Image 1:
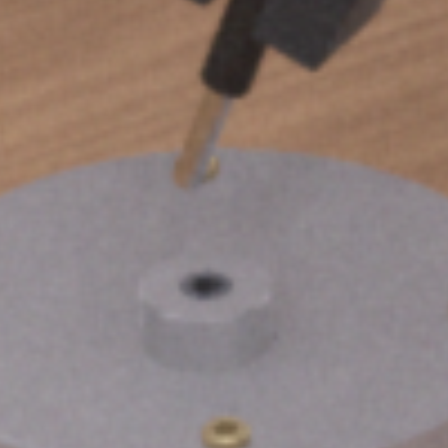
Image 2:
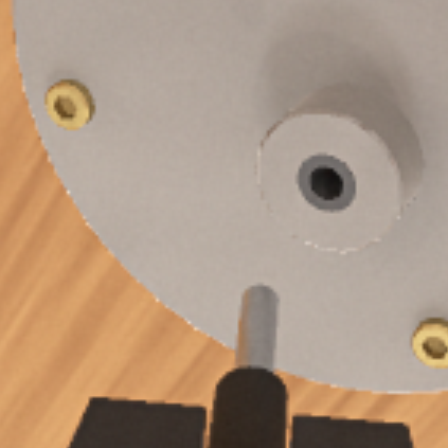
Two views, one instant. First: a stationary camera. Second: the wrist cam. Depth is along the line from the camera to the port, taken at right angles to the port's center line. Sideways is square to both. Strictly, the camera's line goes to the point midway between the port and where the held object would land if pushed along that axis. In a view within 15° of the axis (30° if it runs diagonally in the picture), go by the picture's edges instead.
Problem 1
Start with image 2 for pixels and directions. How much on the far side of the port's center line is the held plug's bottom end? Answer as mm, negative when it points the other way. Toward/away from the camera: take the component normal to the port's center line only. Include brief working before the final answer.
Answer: Image 2: tip at [260, 297], port at [326, 183]
Image 1: tip at [184, 183], port at [205, 285]
Let g be the gap along the axis, d the offset away from image 2's camera, and s the offset to the right in image 2
s ≈ 2.8 mm
In image 2 it looks 13.8 mm out along the axis: 0.54 g + 0.84 d - 0.01 s = 13.8
In image 1 it looks 13.7 mm out along the axis: 0.86 g - 0.26 d - 0.43 s = 13.7
Solving: g = 18.7 mm, d = 4.5 mm
=> 4.5

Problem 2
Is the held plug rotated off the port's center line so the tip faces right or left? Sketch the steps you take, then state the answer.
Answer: Tip at [260, 297]
20 mm back along its center line: [250, 409]
If it were straight, that would be at [175, 398]
The difference has a component of 63.5 px right
At about 10.63 px/mm, that's 63.5 / 10.63 = 6.0 mm
Its rear end leans asin(6.0 / 20) = 17° that way, so its tip points left
=> left
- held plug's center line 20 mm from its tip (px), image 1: [229, 69]
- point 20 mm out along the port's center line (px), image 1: [201, 156]
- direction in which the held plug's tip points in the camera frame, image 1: [-0.27, 0.76, 0.60]
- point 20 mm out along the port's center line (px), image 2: [257, 261]
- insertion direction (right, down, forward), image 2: [0.37, -0.41, 0.84]
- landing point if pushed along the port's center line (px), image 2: [323, 222]
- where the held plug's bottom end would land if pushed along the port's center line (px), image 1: [188, 304]

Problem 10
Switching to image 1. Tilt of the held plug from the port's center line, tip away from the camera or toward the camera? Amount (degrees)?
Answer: away, 9 degrees

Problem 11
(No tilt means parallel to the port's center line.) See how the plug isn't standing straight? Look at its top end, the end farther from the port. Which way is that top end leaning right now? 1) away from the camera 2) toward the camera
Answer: 2

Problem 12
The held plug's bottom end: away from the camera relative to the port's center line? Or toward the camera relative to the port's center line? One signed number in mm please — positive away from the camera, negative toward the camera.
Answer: -4.7

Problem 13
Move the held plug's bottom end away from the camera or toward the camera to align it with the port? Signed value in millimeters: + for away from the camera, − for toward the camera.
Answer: 4.7
